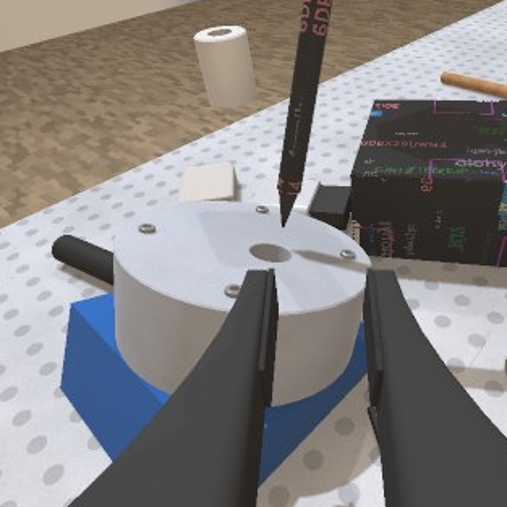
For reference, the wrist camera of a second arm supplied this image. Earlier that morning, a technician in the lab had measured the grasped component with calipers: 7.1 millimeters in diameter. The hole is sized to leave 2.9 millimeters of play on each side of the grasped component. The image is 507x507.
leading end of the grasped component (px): (283, 227)
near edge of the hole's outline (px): (269, 261)
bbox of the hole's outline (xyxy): [249, 243, 292, 261]
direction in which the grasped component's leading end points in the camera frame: [-0.18, 0.89, 0.43]
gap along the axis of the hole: 6.8 mm
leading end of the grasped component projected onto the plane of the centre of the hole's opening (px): (279, 247)
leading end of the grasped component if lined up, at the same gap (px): (274, 231)
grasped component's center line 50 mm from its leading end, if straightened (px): (310, 48)
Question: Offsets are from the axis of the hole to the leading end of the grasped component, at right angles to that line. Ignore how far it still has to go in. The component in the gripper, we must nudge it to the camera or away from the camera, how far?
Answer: To the camera, 4.4 mm.
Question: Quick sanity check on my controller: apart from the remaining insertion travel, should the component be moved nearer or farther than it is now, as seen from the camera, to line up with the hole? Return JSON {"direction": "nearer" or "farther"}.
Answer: {"direction": "nearer"}
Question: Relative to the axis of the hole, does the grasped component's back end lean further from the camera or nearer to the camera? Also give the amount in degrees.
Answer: 0 deg
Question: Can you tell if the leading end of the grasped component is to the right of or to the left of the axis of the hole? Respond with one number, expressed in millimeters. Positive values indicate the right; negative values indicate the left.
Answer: 2.4
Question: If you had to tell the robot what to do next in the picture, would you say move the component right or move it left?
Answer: I'd say move it left.
